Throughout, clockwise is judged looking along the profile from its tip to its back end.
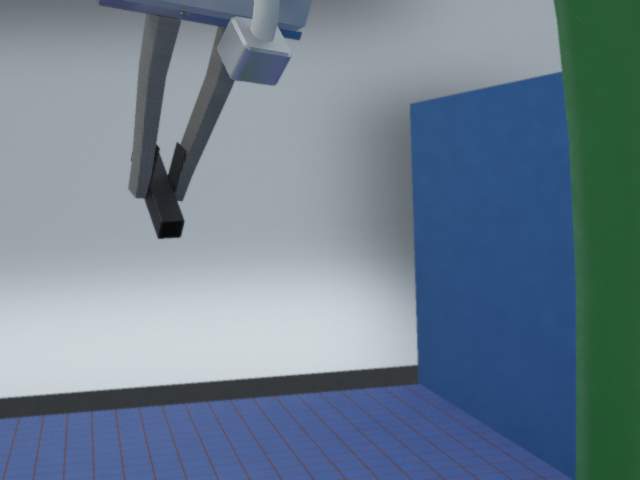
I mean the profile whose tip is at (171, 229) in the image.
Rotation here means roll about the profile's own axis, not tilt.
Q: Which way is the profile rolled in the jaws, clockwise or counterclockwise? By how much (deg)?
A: Counterclockwise, 11°
